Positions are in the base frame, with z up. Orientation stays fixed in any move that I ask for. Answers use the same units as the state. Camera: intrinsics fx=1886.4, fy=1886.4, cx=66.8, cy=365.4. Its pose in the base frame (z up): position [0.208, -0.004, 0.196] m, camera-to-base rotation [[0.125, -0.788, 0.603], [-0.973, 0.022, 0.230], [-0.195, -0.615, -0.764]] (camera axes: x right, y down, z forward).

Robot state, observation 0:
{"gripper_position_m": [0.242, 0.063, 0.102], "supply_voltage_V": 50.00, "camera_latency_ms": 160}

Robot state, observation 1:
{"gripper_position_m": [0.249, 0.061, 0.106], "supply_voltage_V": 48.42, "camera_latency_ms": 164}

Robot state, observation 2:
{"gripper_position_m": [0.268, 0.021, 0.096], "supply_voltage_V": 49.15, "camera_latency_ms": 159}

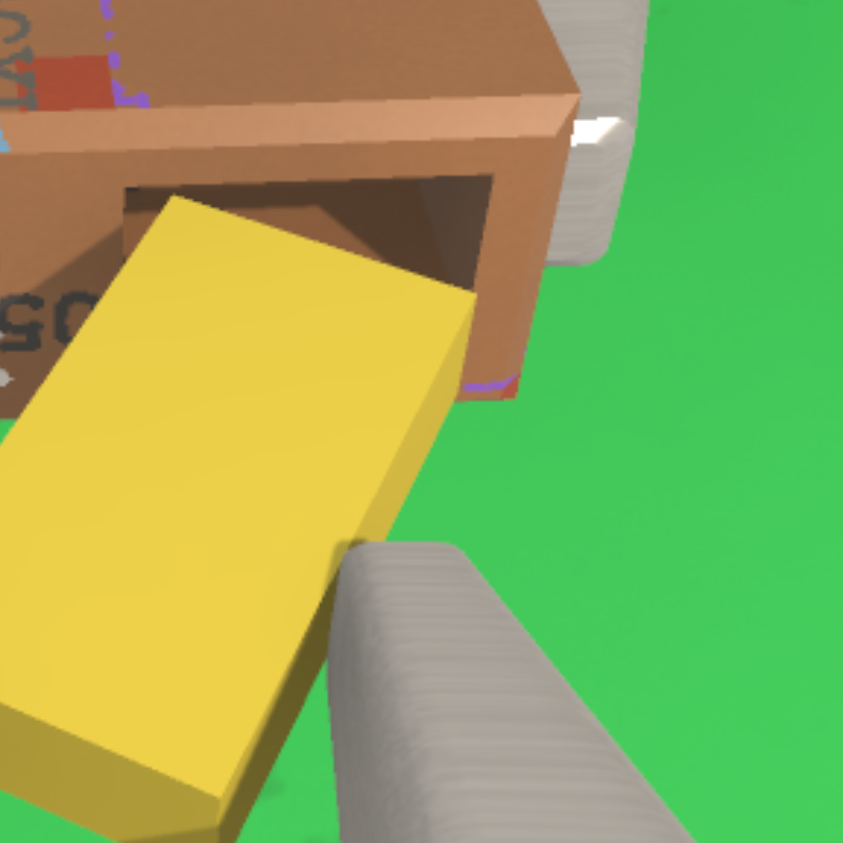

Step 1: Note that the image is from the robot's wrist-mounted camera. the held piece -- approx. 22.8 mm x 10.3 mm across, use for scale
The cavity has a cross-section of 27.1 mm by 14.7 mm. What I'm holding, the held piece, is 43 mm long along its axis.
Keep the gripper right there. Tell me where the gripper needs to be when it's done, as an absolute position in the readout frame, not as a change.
[0.268, 0.021, 0.096]
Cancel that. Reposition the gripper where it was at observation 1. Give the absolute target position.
[0.249, 0.061, 0.106]
